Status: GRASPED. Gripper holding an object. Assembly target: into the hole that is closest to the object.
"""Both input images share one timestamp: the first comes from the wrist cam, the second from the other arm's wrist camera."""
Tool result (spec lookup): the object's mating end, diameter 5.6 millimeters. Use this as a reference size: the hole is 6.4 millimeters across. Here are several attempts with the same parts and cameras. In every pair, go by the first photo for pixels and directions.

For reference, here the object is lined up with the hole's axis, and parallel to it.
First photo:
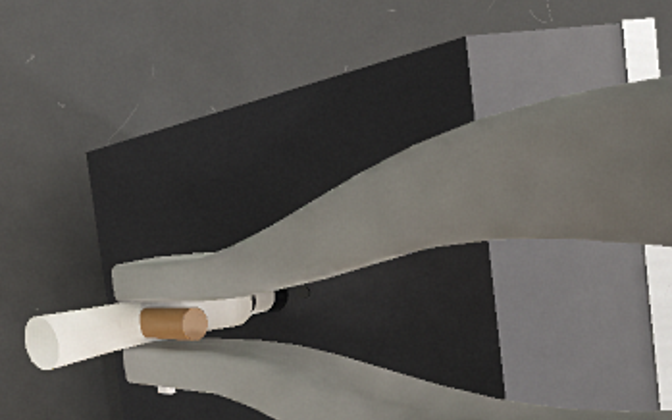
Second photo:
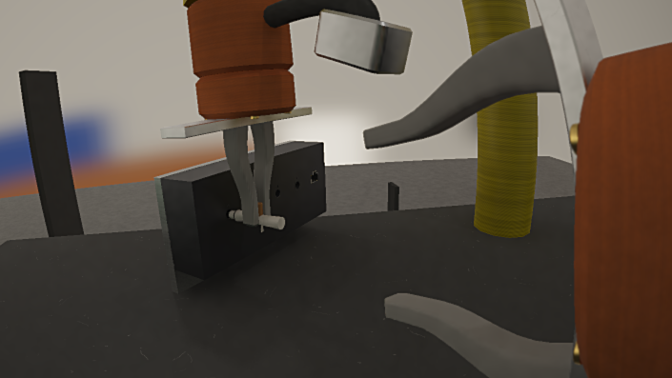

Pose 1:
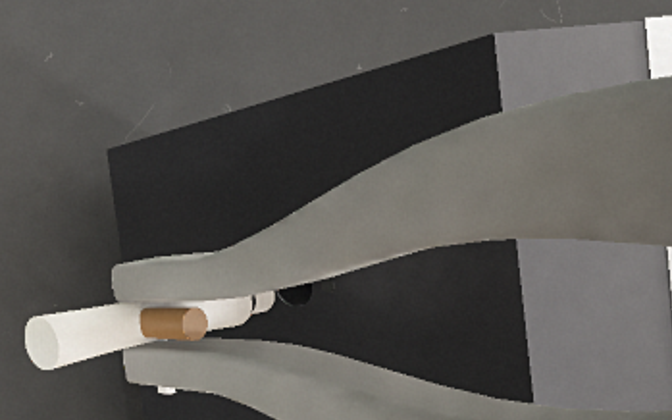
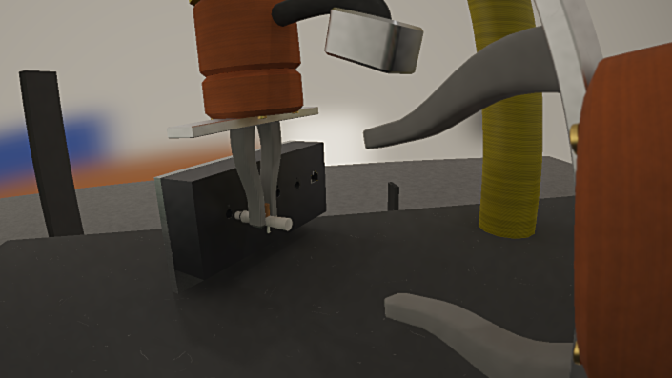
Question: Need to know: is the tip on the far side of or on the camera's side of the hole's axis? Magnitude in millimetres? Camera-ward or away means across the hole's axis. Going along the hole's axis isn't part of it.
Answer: 0.0 mm

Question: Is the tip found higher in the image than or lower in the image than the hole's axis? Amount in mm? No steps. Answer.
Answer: lower, 0.1 mm

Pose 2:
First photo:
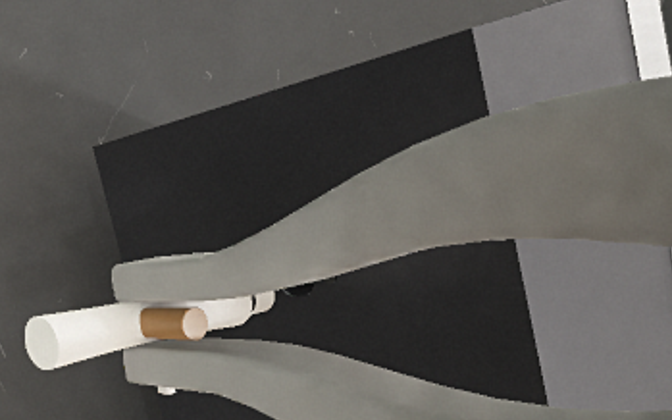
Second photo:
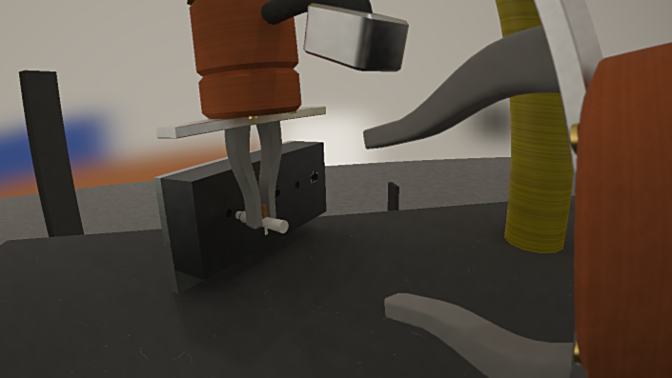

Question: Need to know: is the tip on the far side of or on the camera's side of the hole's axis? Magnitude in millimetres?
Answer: camera's side, 0.3 mm

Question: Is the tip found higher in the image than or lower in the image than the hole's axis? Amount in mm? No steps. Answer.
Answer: lower, 0.2 mm

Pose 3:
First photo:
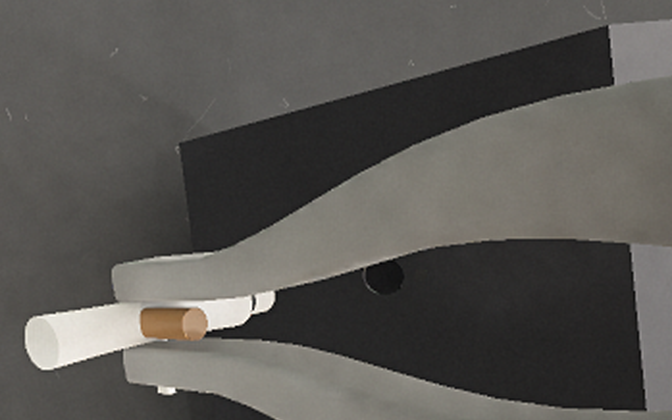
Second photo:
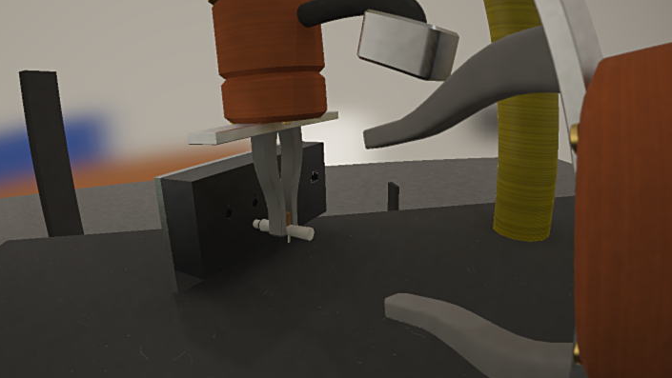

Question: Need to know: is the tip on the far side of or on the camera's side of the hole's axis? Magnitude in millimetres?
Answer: far side, 3.0 mm

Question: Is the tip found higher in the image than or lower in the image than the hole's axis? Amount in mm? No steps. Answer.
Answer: higher, 1.4 mm

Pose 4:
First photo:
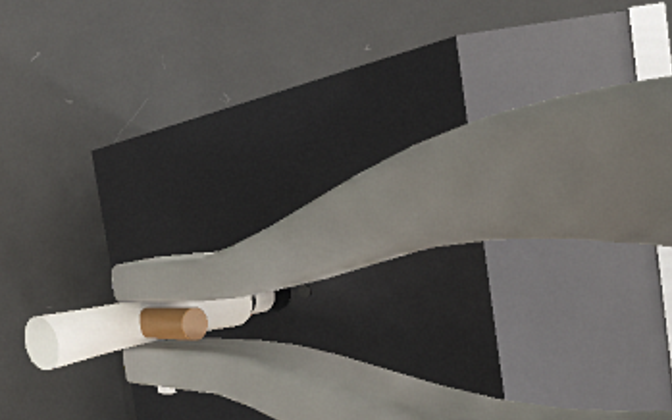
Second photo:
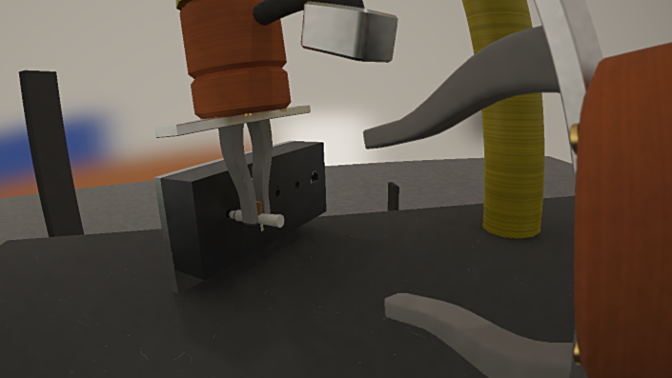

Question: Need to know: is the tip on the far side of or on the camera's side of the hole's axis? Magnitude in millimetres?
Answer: far side, 0.1 mm

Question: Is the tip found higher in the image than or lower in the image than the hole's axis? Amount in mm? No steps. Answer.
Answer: 0.0 mm

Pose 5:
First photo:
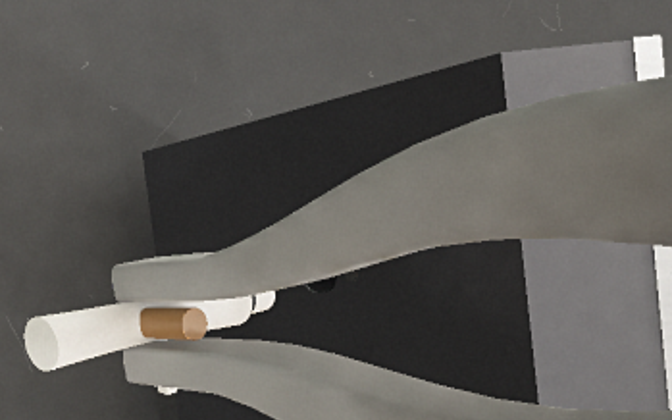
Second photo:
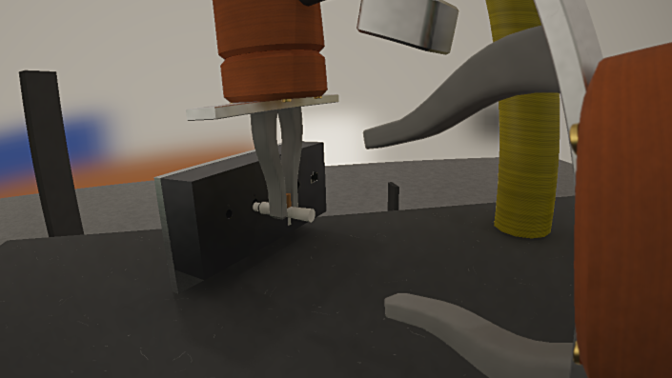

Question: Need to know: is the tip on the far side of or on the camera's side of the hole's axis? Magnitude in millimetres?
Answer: camera's side, 8.9 mm
